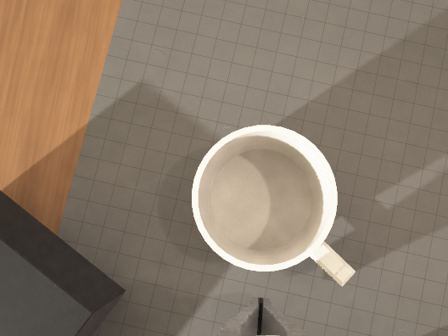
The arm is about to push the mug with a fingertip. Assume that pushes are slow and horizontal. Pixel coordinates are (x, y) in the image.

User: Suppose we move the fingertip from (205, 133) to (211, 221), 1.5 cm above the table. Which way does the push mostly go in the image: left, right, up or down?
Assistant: down

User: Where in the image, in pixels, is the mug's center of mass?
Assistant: (268, 204)

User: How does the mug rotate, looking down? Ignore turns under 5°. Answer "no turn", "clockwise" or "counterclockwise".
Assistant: counterclockwise
